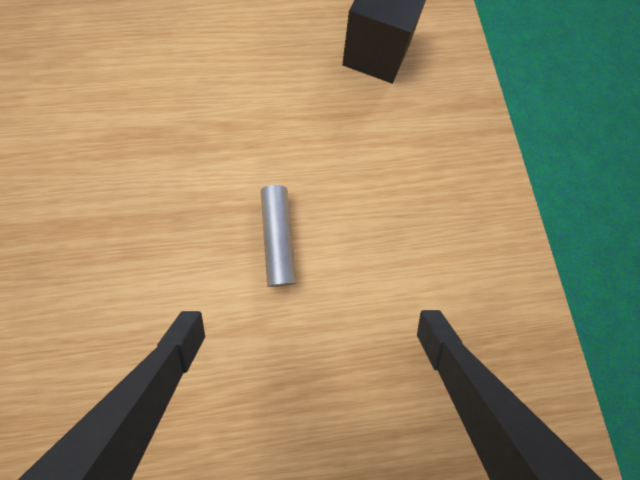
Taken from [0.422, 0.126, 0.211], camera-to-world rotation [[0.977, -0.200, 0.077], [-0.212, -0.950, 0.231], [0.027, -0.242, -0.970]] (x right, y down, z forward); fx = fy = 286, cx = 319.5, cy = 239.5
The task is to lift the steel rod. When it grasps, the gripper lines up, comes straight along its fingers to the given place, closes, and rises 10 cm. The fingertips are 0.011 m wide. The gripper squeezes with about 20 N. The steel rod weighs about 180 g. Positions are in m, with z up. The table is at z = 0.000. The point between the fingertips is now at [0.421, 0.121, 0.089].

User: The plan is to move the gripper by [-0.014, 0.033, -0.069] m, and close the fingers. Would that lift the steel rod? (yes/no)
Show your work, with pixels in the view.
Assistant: Open fingertips: [214, 274] and [346, 274]
Their height above the table: 0.019 m
Way in: clear.
The fingers overlap it by 0.004 m from their tips.
They meet a corner or a slope.
That's too steep for friction to hold.
Answer: no

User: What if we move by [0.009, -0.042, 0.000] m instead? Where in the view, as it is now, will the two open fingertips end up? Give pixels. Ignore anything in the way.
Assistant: [241, 432] and [471, 429]

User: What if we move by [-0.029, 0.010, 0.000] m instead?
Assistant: [129, 316] and [344, 315]
